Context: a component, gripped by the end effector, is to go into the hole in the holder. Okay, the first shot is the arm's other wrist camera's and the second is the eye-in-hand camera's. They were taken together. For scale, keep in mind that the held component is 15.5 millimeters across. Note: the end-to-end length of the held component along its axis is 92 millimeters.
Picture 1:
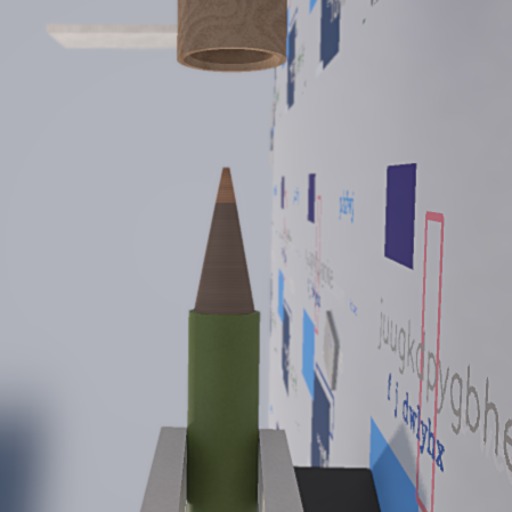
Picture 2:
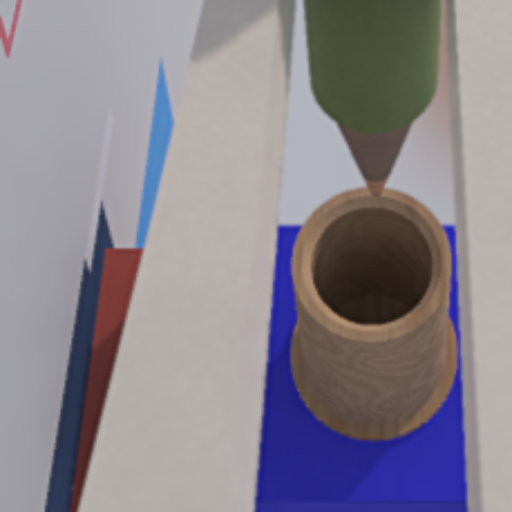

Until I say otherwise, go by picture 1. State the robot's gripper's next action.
It's lined up and straight, so guide it straight in.
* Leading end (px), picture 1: (226, 167)
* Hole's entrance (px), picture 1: (231, 60)
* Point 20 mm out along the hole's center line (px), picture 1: (230, 153)
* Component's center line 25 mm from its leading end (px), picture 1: (224, 283)
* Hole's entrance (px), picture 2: (371, 261)
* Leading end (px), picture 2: (376, 191)
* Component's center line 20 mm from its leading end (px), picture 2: (374, 119)
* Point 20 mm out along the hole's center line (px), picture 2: (370, 200)
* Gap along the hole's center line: 22.9 mm
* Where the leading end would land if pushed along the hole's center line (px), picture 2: (377, 262)
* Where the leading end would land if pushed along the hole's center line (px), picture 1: (227, 60)
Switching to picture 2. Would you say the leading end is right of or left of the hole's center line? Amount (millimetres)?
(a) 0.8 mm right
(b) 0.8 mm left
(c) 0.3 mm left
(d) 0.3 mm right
a
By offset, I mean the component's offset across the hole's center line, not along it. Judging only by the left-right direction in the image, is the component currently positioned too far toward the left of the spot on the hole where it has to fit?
No
